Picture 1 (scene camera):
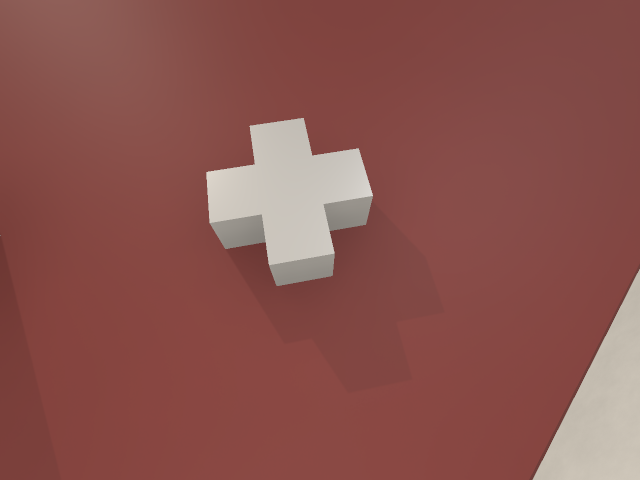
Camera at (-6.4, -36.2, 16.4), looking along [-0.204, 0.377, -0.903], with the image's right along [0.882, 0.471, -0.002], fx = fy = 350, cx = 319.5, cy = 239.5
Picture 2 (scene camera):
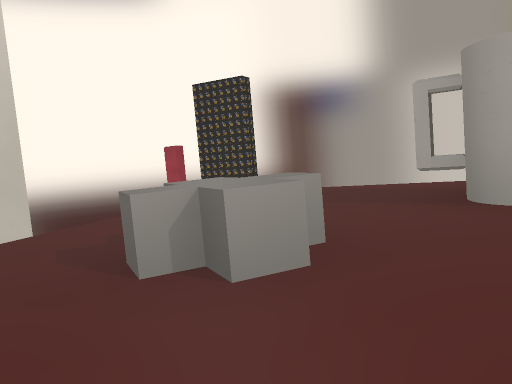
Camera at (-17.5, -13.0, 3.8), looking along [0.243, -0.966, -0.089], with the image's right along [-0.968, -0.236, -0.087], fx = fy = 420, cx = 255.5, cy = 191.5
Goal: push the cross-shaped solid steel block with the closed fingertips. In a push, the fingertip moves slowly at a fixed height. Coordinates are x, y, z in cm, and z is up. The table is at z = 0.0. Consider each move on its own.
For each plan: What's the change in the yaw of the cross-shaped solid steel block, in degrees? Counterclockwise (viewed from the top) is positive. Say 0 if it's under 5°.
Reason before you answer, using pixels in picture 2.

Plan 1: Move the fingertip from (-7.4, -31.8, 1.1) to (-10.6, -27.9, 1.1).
Center of mass: (224, 217)
Path: (153, 217) to (180, 230)
Looking along the push, its line passes 1.7 cm right of the center of mass.
Pushing on the right turns it counterclockwise.
Answer: 23

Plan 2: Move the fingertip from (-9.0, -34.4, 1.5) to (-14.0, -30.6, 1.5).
Center of mass: (224, 217)
Path: (202, 201) to (278, 206)
Looking along the push, its line passes 2.6 cm left of the center of mass.
Pushing on the left turns it clockwise.
Answer: -36

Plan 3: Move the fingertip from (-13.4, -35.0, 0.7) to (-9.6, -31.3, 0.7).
Center of mass: (224, 217)
Path: (283, 210) to (192, 226)
Looking along the push, its line passes 3.7 cm right of the center of mass.
Pushing on the right turns it counterclockwise.
Answer: 28

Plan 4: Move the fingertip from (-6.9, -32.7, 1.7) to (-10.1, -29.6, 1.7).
Center of mass: (224, 217)
Path: (151, 203) to (184, 209)
Looking along the push, its line passes 0.8 cm right of the center of mass.
Pushing on the right turns it counterclockwise.
Answer: 9

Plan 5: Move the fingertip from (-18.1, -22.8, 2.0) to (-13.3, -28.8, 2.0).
Center of mass: (224, 217)
Path: (393, 219) to (252, 199)
Looking along the push, its line passes 1.0 cm right of the center of mass.
Pushing on the right turns it counterclockwise.
Answer: 22

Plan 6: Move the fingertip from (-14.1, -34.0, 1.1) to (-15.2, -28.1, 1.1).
Center of mass: (224, 217)
Path: (293, 205) to (298, 225)
Looking along the push, its line passes 2.9 cm left of the center of mass.
Pushing on the left turns it clockwise.
Answer: -48
